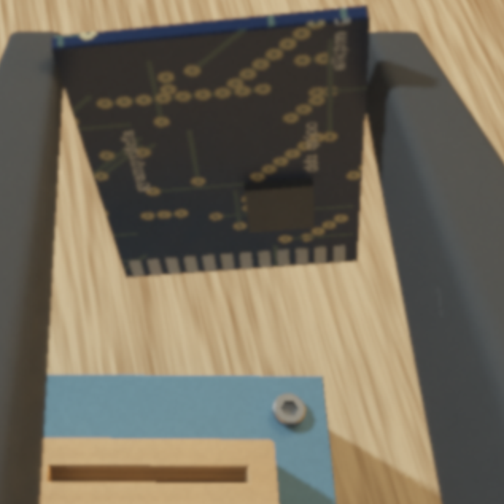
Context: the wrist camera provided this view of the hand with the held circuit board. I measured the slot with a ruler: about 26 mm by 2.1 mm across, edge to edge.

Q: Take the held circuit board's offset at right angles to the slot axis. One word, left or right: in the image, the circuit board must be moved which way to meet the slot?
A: left
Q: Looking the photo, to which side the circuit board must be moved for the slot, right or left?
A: Left
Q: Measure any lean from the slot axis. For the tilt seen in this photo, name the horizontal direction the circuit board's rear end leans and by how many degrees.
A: Left, 8°
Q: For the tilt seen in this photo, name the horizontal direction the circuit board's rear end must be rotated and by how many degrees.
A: Right, 8°
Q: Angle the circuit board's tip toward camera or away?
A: toward
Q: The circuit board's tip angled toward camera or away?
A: away
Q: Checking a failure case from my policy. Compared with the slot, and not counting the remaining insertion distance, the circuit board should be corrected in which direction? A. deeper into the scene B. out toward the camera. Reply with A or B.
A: B
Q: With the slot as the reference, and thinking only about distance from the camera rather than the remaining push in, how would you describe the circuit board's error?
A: Further from the camera than the target
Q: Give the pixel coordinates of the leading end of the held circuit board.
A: (239, 264)
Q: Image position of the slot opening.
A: (148, 474)
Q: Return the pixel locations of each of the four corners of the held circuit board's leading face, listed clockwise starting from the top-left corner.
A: (126, 265), (355, 249), (357, 262), (126, 278)
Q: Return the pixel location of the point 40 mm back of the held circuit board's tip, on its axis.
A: (207, 29)
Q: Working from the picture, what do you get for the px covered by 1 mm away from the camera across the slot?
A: 7.7
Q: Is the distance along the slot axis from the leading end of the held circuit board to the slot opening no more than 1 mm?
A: No
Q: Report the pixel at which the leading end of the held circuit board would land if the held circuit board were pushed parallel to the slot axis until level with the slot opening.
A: (219, 386)
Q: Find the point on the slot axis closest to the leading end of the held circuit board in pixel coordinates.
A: (152, 366)
